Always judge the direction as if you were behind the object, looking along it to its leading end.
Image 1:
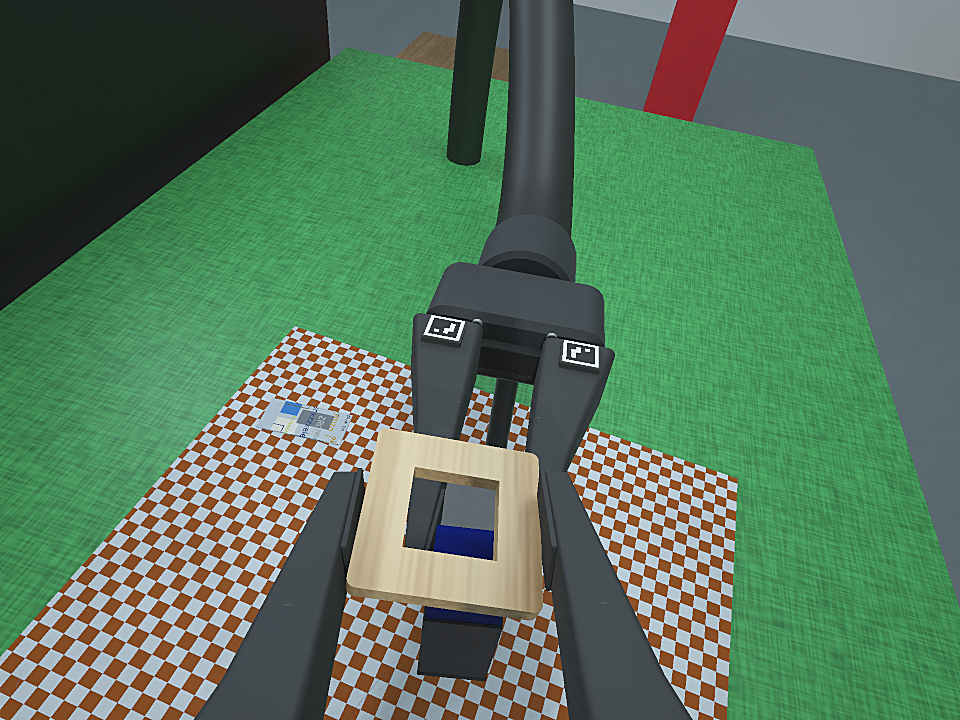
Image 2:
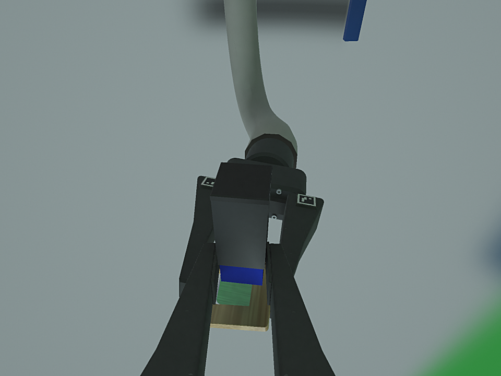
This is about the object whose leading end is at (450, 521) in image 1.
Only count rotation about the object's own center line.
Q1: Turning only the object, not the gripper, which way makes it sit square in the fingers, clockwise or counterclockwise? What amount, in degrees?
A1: 3.7 degrees counterclockwise
